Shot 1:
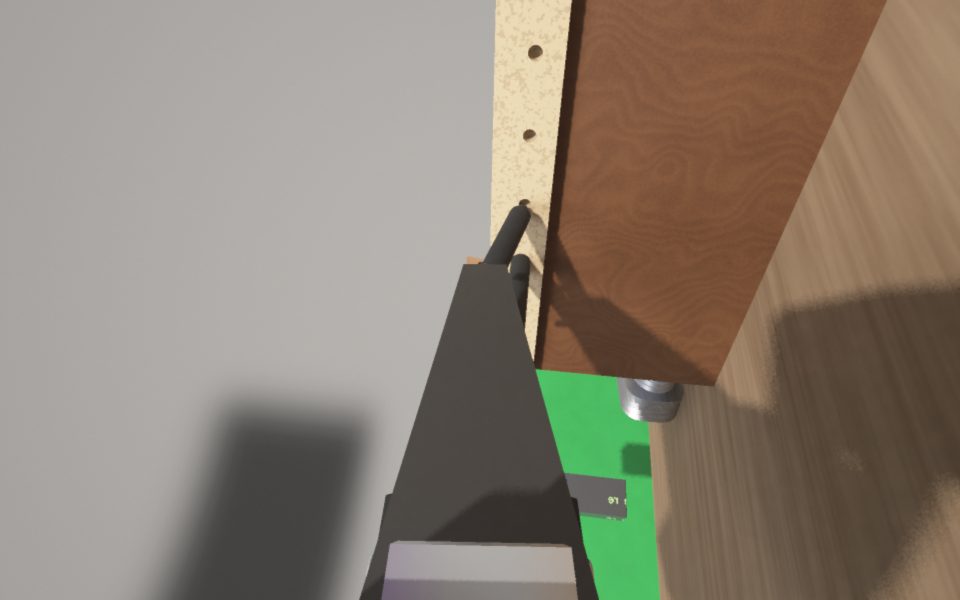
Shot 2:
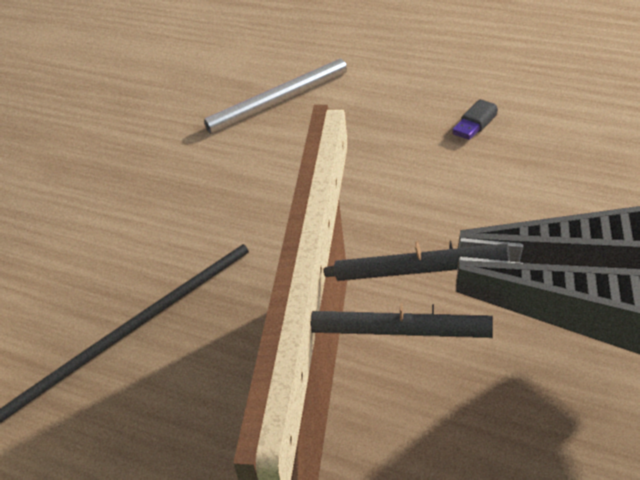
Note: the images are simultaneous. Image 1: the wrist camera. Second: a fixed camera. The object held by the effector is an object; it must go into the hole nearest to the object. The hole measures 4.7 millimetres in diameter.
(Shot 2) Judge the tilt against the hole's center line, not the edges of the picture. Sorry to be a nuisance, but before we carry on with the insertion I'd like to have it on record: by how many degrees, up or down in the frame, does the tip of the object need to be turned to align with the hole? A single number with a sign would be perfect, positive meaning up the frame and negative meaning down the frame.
+6°

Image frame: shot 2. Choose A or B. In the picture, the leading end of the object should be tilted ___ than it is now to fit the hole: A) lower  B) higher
B

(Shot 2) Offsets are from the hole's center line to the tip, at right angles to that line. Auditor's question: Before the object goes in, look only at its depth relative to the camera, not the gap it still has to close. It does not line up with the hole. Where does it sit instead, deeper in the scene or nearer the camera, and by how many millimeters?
Nearer the camera, 1.0 mm

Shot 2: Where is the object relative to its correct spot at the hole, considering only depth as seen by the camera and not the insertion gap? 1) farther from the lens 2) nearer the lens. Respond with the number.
2

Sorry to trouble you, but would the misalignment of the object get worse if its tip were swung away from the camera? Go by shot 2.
Yes

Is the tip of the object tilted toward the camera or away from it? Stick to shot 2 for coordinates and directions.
away

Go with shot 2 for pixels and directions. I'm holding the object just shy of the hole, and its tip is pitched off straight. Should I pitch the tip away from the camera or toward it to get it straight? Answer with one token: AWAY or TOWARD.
TOWARD
